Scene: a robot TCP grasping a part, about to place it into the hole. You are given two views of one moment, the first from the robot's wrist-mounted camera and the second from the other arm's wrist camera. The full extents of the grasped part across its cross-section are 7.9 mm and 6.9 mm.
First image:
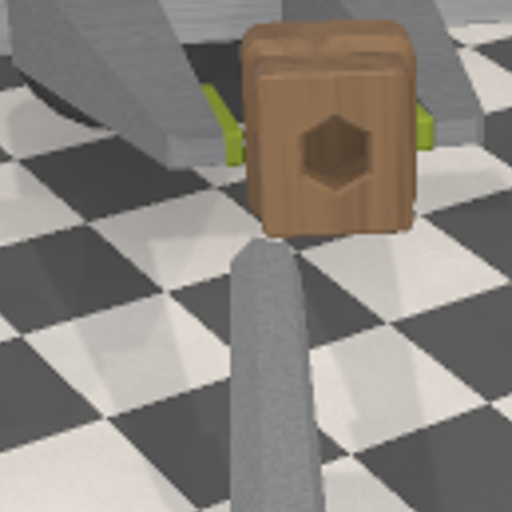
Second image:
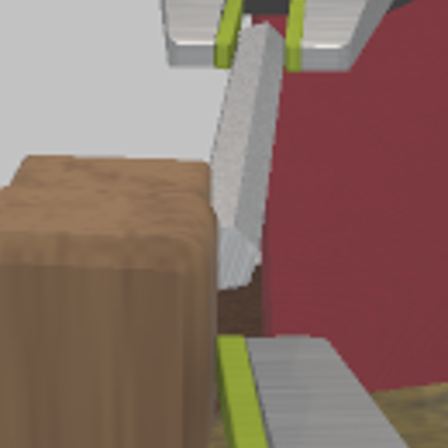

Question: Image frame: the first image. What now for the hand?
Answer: Roll the part 16° clockwise, as seen from its tail end. Shift the part 9.2 mm to the right and 7.1 mm toward the viewer. Then push it straight in.
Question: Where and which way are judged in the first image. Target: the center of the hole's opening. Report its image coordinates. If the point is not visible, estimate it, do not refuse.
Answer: (335, 156)
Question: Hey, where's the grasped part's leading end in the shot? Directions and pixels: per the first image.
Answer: (265, 268)
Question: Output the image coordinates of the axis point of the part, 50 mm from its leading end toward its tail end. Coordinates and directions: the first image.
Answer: (275, 458)
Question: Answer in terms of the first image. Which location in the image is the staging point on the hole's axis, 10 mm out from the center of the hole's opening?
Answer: (340, 180)
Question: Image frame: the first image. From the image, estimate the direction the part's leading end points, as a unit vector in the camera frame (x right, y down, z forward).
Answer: [-0.07, -0.43, 0.90]
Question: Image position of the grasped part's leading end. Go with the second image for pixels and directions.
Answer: (221, 260)
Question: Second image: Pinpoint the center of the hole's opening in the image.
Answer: (117, 251)
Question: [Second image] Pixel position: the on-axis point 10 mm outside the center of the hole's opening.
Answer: (130, 211)
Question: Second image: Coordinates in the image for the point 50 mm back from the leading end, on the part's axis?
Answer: (248, 110)
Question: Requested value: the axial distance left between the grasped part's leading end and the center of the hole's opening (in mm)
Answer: 16.3 mm
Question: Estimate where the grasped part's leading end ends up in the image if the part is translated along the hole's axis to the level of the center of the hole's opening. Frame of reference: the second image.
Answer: (209, 329)
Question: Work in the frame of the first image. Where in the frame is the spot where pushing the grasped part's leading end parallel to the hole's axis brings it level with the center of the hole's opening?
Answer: (263, 224)
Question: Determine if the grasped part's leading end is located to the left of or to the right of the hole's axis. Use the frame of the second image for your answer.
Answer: right
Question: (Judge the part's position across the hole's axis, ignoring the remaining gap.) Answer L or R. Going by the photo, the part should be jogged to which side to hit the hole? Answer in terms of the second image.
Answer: L
